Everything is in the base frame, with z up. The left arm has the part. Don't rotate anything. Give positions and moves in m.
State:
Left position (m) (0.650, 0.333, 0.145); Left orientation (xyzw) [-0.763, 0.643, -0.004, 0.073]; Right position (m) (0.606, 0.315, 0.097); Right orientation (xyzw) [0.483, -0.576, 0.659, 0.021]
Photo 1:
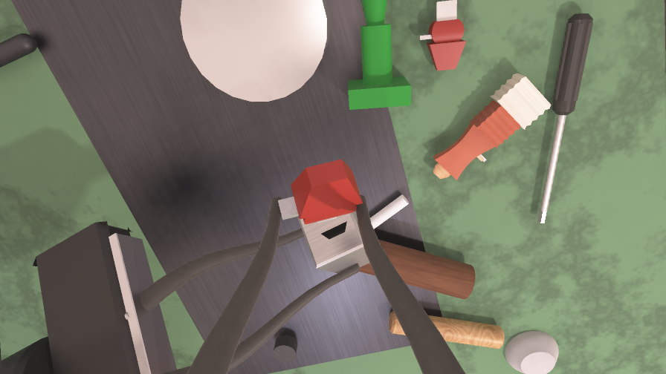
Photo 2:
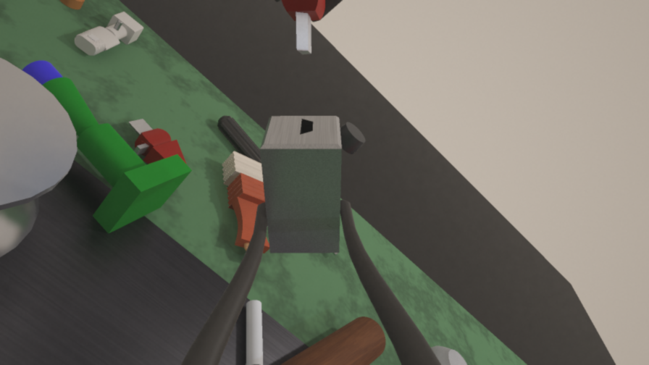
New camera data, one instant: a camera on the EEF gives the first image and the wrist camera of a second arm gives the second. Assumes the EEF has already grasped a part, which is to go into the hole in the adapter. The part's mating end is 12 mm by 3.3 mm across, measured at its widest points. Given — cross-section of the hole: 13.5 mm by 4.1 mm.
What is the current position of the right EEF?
(0.606, 0.315, 0.097)

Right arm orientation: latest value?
[0.483, -0.576, 0.659, 0.021]
